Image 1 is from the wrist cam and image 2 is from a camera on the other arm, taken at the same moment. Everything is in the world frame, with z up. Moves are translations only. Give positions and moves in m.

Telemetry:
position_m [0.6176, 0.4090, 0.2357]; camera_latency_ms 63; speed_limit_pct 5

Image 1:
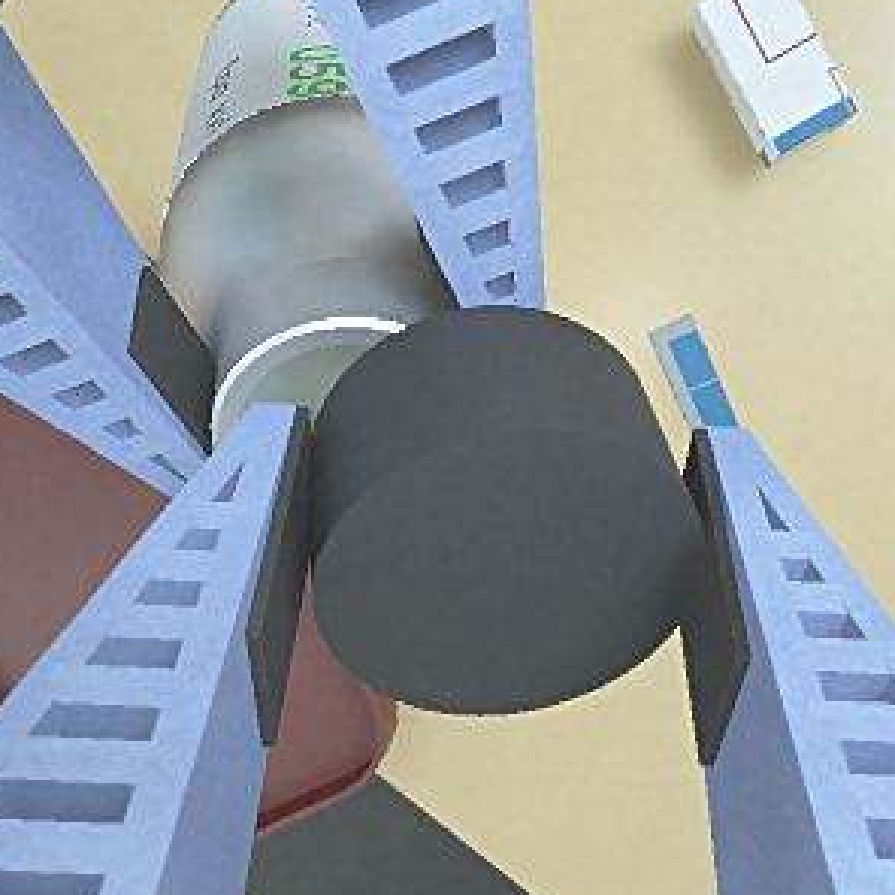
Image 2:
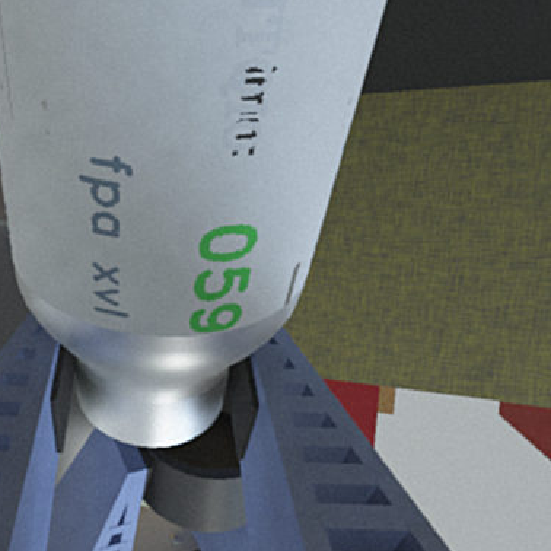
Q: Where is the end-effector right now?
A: [0.6176, 0.4090, 0.2357]
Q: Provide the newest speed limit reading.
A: 5%
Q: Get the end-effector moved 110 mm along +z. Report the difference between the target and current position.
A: [0.0000, 0.0000, 0.1100]
